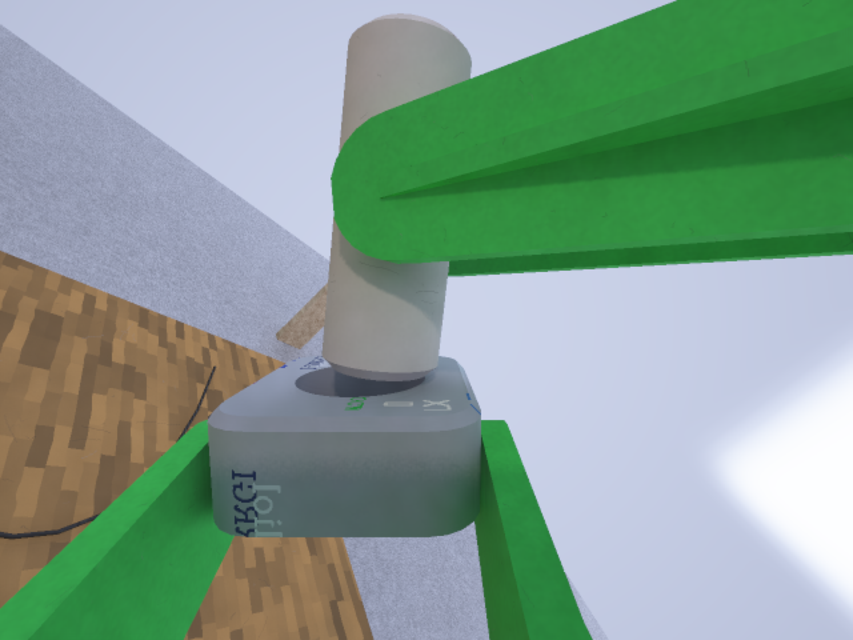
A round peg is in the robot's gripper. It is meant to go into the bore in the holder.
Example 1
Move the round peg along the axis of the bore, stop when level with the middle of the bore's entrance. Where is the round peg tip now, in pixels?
(380, 381)
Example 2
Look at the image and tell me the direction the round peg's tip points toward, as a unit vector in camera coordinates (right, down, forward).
[-0.11, 0.99, 0.09]
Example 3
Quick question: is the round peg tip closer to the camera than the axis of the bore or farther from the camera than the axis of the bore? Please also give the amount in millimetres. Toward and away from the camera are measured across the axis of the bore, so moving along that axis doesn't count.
closer, 3.6 mm
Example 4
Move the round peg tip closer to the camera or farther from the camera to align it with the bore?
farther
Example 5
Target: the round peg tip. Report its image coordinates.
(379, 368)
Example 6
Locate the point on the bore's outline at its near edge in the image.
(360, 396)
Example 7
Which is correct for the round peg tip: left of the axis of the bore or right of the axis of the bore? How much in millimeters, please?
right, 3.5 mm
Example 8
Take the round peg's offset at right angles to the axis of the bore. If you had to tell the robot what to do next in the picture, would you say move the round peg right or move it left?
I'd say move it left.
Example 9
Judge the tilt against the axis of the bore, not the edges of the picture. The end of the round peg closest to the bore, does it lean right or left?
It leans left.
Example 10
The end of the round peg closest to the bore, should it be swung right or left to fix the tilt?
It should be swung right.
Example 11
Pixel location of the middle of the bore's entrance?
(361, 377)
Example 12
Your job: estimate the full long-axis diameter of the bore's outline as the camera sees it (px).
130 px
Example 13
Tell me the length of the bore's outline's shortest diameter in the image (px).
33 px
